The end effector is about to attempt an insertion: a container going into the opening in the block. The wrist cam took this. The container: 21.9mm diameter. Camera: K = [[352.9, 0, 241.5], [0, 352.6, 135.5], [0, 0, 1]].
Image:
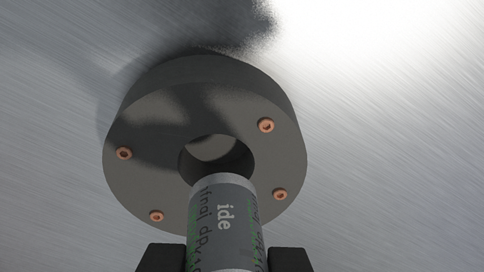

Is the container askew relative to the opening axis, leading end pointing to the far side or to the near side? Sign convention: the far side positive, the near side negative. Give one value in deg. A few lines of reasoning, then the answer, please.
If it were straight, the container would be seen about 45° from end-on
It's seen about 46° from end-on
Its rear end leans 46 - 45 = 1° to the far side, so its leading end points to the near side
Answer: -1
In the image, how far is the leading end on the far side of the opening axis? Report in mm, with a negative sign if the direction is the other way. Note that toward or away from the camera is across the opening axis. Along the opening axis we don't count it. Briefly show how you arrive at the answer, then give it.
Leading end at x=222, y=193, opening at x=216, y=165
Gap along the axis ≈ 18.5 mm
Pushed straight in, it lands at x=222, y=157
Its miss has a component of 7.8 px to the near side
Scale that way ≈ 2.05 px/mm
Offset = 7.8 / 2.05 = 3.8 mm
Answer: -3.8
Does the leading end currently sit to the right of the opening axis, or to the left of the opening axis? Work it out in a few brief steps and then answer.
Leading end at x=222, y=193, opening at x=216, y=165
Gap along the axis ≈ 18.5 mm
Pushed straight in, it lands at x=222, y=157
Its miss has a component of 6.4 px right
Scale that way ≈ 2.67 px/mm
Offset = 6.4 / 2.67 = 2.4 mm
Answer: Right
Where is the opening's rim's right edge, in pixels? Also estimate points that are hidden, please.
x=254, y=165
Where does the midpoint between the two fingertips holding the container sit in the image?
x=226, y=256
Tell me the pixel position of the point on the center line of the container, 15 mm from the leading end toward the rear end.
x=224, y=229
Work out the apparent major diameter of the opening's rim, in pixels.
78
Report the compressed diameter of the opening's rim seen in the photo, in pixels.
59
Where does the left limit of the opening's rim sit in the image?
x=177, y=165
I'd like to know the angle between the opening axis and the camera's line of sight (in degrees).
40
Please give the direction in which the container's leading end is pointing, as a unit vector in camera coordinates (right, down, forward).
[-0.08, -0.59, 0.80]
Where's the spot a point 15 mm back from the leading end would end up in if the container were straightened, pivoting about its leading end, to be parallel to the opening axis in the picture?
x=222, y=229
